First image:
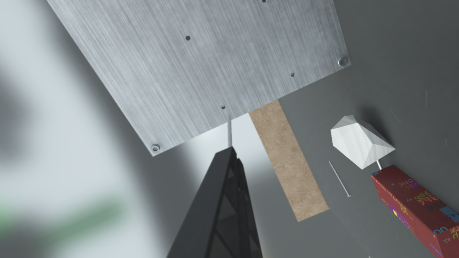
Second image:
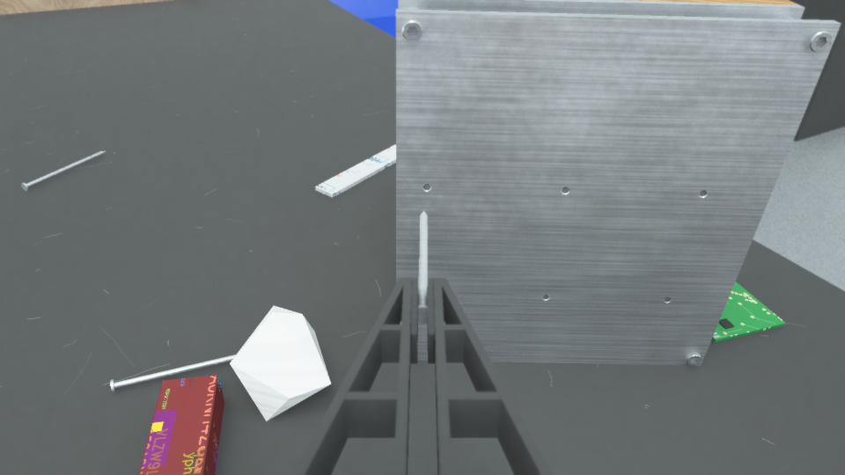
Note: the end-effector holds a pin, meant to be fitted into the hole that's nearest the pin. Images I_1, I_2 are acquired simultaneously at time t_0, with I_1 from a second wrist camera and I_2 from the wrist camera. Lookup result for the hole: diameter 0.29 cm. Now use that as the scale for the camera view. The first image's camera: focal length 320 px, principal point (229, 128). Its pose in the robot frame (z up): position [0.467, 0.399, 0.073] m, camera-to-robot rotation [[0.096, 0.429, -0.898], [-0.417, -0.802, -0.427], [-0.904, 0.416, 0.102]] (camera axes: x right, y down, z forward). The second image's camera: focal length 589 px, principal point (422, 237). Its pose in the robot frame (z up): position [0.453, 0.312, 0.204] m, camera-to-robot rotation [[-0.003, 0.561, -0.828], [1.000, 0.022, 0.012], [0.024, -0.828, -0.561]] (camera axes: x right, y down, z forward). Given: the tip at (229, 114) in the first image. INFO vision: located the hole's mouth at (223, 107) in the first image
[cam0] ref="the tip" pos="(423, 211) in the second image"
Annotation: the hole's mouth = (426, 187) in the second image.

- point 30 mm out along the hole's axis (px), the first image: (227, 124)
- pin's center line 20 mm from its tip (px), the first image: (229, 128)
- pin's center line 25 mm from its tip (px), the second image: (423, 245)
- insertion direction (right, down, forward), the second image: [0.00, -0.56, 0.83]
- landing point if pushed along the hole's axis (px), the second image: (423, 192)
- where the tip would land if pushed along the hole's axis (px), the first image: (227, 107)
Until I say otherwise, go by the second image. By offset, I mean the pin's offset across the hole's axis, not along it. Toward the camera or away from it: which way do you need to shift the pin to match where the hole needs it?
Toward
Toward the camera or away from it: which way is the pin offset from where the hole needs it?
Away
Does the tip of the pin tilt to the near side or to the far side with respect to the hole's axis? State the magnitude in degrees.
far side, 5°
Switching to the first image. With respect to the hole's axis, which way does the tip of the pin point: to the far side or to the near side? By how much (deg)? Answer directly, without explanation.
near side, 2°
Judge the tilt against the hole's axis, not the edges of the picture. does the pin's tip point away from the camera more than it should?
no
